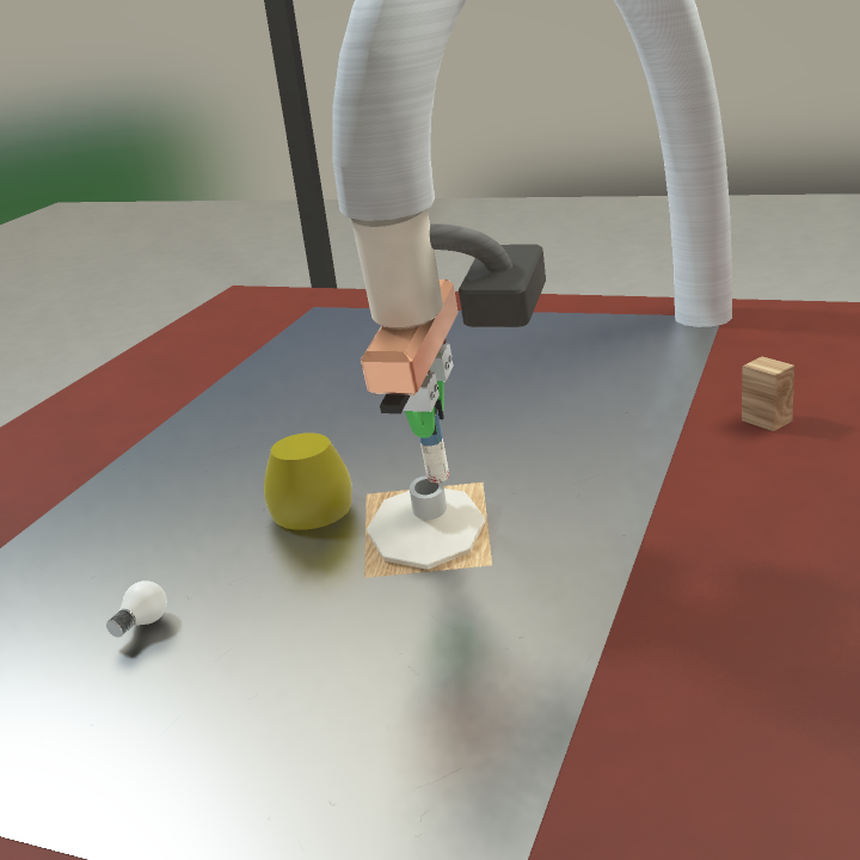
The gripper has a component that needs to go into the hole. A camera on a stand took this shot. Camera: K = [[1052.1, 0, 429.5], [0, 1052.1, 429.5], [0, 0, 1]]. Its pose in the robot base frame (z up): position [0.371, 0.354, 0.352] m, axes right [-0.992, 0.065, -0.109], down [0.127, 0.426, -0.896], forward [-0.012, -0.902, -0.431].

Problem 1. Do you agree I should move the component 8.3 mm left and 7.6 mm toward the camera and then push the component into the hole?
No. Tilt the component's tail end 3 degrees right and 3 degrees toward the camera, pivoting on its tip. Then make that move, and push it straight in.
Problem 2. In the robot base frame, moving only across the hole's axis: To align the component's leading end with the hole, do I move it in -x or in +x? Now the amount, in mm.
+x, 8.3 mm
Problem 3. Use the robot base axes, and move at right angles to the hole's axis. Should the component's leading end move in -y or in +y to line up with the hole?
+y
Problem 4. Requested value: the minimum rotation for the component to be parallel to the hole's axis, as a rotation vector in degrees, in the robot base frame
[-3, -3, 1]
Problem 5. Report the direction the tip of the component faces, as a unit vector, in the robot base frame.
[-0.06, -0.15, -0.99]
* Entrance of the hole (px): (426, 486)
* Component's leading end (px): (438, 476)
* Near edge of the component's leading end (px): (439, 483)
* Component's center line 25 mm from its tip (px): (432, 445)
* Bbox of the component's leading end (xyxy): [427, 469, 449, 483]
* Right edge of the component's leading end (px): (449, 474)
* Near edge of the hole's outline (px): (427, 494)
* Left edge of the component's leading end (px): (427, 478)
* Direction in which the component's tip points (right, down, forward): [0.15, 0.81, 0.57]
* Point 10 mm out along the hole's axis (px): (424, 474)
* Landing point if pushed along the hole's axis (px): (438, 477)
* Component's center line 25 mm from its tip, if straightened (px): (434, 446)
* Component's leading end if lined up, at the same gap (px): (426, 485)
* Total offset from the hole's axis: 11.3 mm
